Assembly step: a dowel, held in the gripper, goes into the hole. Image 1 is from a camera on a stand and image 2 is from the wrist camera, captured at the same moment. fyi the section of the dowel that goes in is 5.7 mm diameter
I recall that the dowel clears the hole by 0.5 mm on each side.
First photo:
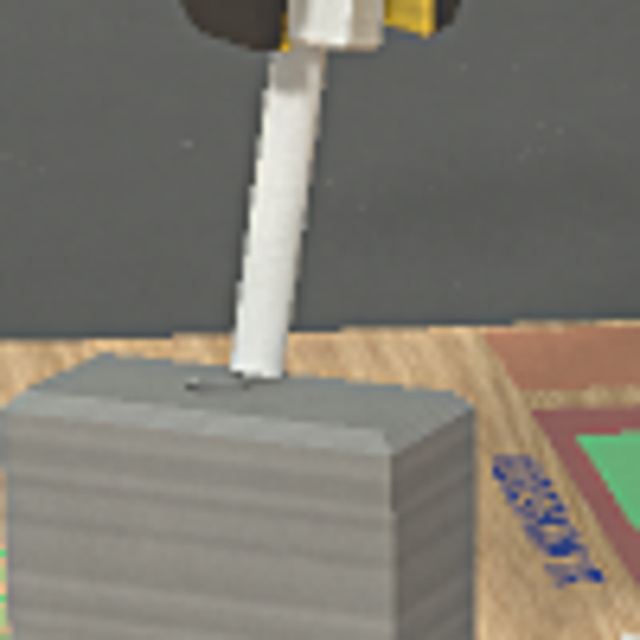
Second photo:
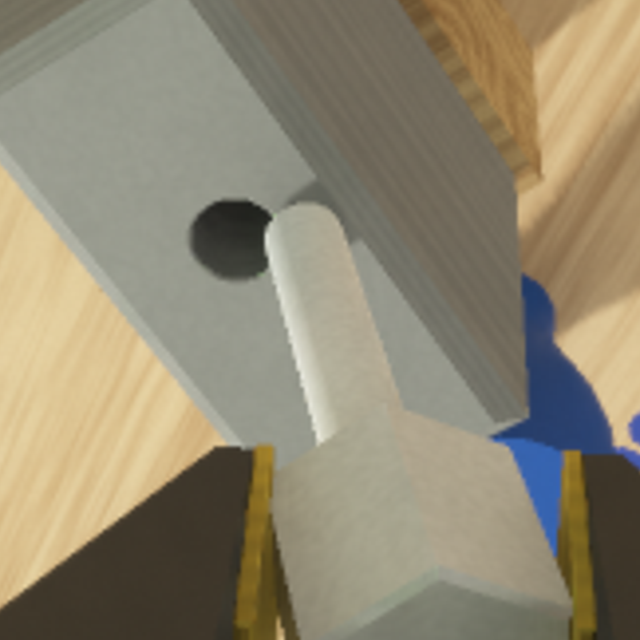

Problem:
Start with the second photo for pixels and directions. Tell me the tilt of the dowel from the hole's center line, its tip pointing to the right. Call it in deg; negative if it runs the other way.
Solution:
-10.9

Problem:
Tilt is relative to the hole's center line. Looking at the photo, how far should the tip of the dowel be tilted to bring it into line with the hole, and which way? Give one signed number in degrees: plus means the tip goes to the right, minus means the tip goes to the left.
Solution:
10.9°

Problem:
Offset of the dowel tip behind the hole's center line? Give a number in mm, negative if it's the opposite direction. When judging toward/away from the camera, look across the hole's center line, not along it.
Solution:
-1

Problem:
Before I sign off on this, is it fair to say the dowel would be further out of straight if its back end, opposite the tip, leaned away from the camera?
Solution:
No

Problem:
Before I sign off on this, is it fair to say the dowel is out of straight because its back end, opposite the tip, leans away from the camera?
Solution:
No

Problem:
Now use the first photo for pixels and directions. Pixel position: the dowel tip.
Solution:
(256, 371)

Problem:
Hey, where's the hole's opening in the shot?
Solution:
(219, 385)

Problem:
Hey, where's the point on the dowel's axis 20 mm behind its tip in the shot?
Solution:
(281, 186)

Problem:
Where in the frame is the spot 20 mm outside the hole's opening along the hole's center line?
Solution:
(214, 201)

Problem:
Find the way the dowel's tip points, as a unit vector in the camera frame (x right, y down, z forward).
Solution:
[-0.15, 0.97, 0.20]

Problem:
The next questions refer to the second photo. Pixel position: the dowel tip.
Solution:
(304, 238)

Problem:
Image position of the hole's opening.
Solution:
(235, 240)

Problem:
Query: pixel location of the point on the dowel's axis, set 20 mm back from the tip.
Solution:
(347, 380)

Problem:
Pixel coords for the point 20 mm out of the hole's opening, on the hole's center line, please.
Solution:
(211, 389)

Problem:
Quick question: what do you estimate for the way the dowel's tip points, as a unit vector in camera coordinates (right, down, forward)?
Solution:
[-0.16, -0.55, 0.82]

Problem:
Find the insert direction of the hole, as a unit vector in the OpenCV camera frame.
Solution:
[0.04, -0.58, 0.82]

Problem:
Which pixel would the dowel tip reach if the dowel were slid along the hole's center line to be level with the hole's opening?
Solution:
(304, 233)

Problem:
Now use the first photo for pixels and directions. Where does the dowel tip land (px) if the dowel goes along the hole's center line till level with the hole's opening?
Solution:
(256, 377)
